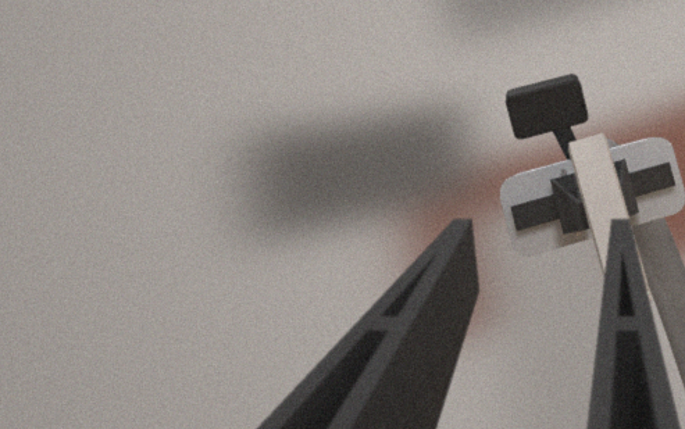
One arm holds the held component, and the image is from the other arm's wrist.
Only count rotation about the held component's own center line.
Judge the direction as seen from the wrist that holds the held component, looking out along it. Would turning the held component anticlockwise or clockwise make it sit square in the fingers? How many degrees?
Anticlockwise, 1.3°
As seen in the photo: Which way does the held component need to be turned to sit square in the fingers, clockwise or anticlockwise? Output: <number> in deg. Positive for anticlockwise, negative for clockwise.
-1.3
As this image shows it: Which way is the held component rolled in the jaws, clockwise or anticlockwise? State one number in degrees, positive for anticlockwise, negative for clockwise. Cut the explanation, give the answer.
1.3
